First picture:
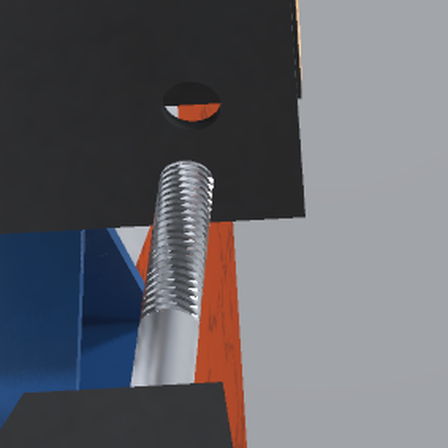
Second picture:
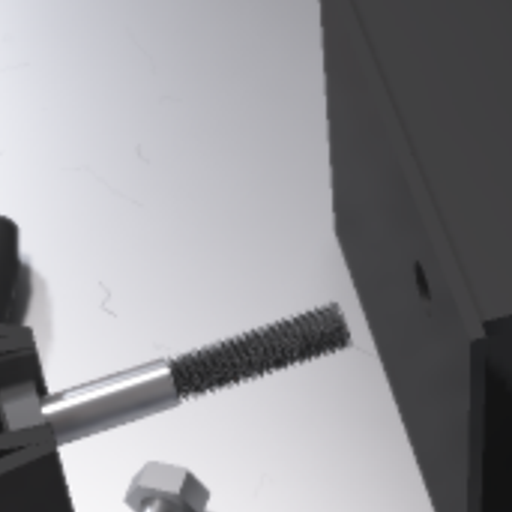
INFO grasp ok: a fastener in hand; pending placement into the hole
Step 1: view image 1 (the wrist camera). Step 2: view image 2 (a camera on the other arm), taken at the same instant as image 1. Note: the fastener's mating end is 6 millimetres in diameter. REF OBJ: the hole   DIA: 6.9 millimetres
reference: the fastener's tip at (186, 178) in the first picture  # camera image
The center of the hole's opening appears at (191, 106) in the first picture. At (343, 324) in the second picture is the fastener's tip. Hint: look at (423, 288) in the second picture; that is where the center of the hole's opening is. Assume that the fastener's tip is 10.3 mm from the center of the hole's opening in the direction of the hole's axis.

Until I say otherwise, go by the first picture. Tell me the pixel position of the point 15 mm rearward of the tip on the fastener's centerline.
(174, 284)
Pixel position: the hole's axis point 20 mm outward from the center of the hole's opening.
(180, 223)
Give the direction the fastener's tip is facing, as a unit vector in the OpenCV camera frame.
[0.01, -0.57, 0.82]
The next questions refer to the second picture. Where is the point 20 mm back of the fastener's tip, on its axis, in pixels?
(175, 380)
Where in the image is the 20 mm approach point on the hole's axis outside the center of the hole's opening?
(255, 328)
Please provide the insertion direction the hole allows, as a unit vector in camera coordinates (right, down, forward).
[0.95, -0.22, 0.22]
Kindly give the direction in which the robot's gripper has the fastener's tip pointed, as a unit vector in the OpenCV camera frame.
[0.92, -0.30, 0.25]
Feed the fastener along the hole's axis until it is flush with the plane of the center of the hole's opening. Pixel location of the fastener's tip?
(428, 303)
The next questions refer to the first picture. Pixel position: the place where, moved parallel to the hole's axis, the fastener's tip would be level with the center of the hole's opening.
(191, 121)
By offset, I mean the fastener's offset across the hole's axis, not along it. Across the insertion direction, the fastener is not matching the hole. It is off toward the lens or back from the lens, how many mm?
Back from the lens, 2.2 mm.
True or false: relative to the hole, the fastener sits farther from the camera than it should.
True
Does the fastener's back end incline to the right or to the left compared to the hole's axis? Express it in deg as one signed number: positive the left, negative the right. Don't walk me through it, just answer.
1
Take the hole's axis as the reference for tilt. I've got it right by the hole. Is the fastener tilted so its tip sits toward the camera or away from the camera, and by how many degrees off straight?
Tip toward the camera, 5°
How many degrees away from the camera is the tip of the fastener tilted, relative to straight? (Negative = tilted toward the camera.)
-5°
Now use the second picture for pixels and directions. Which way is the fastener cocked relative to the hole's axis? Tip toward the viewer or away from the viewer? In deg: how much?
1 deg away
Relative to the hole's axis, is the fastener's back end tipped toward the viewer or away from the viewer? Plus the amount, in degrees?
1 deg toward
